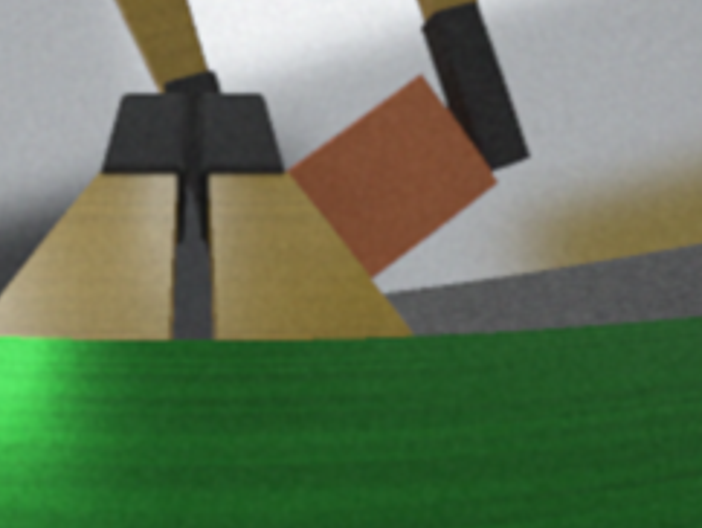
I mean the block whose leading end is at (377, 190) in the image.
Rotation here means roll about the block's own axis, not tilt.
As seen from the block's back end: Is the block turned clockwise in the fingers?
Yes
